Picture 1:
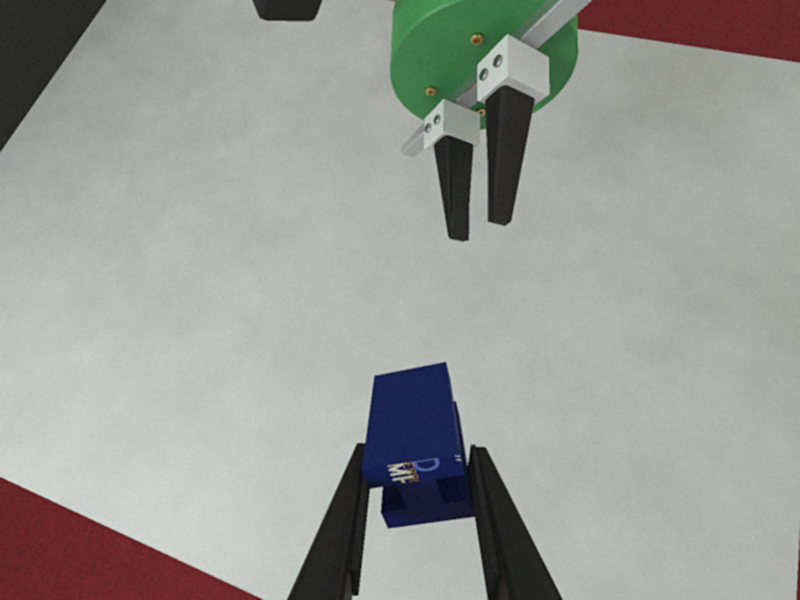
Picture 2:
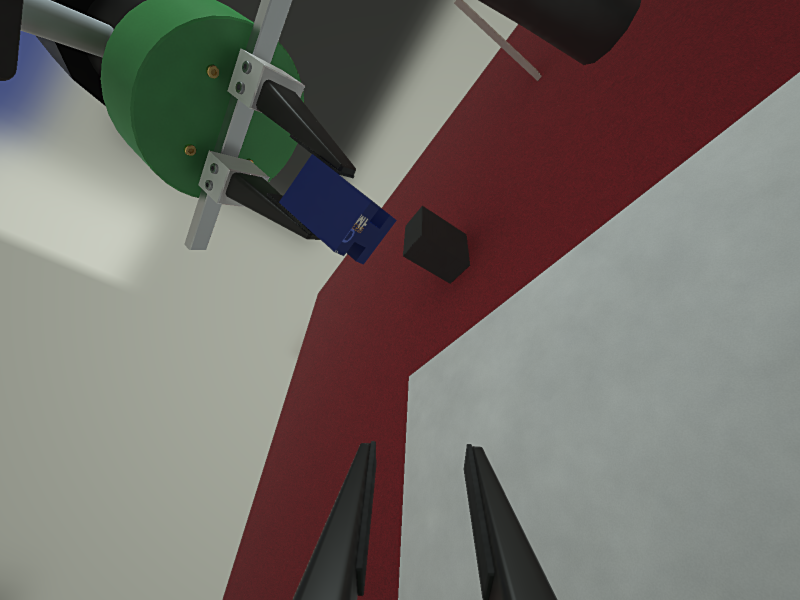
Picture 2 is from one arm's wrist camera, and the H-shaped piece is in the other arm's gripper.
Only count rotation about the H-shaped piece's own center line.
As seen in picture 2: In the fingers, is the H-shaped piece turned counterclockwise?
no
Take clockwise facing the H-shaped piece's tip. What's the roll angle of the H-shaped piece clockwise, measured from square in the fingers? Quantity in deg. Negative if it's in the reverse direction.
15
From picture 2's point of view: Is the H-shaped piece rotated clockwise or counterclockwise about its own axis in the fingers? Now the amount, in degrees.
15° clockwise
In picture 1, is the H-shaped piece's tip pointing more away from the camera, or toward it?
away
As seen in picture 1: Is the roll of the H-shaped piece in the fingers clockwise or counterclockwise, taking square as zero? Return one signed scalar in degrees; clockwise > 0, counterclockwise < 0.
-15
